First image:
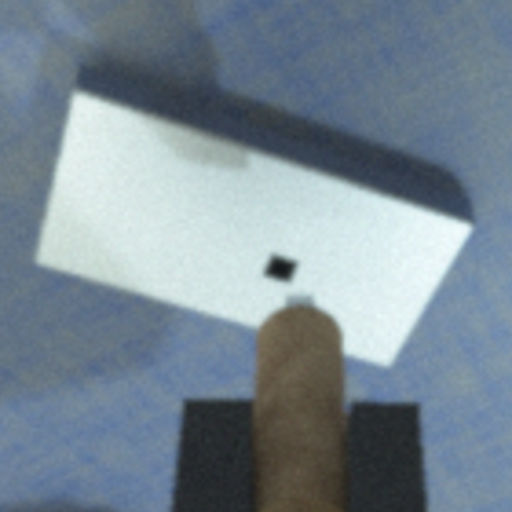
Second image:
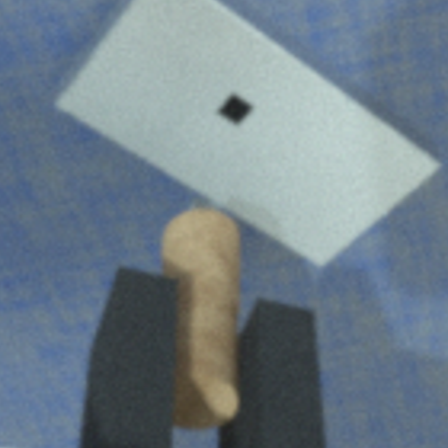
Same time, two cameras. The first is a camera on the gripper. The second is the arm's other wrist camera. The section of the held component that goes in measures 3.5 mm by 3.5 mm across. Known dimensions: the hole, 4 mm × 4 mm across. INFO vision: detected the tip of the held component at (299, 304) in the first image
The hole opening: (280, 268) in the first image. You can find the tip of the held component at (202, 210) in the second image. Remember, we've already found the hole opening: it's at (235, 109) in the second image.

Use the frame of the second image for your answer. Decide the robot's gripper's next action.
Twist the held component 20° clockwise, as seen from its tail end. Shift the held component 4.5 mm right and 5.4 mm toward the camera. Then push it straight in.
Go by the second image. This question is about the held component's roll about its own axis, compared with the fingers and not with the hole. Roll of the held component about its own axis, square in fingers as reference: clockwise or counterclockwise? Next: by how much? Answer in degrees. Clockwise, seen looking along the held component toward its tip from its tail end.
Hard to tell from this view: somewhere between 29° clockwise and 6° counterclockwise. A closer look or another angle would help.
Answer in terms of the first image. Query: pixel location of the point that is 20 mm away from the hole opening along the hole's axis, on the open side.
(276, 375)
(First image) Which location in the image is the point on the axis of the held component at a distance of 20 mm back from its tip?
(300, 429)
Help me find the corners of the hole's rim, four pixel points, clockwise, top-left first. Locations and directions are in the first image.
(271, 252), (300, 261), (289, 284), (261, 276)
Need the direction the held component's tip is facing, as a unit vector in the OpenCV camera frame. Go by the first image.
[0.00, -0.78, 0.63]
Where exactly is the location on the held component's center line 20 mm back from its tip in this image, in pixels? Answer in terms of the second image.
(198, 317)
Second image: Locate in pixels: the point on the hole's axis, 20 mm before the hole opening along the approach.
(237, 202)
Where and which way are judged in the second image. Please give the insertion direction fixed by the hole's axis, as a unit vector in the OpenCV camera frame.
[0.02, -0.77, 0.64]
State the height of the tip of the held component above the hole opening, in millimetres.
15.0
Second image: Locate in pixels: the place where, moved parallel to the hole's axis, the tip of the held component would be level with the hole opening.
(203, 142)
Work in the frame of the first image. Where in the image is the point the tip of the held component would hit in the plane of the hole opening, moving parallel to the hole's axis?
(301, 227)
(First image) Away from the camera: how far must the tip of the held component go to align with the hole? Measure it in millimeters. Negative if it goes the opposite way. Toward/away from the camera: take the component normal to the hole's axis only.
6.6
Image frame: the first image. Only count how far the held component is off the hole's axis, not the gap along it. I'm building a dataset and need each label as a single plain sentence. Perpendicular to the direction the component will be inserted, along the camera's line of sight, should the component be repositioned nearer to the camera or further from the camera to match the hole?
It should be repositioned further from the camera.
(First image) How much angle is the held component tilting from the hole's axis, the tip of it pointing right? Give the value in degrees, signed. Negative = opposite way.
-1
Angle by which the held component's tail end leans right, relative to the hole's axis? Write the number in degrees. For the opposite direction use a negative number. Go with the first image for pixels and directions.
1
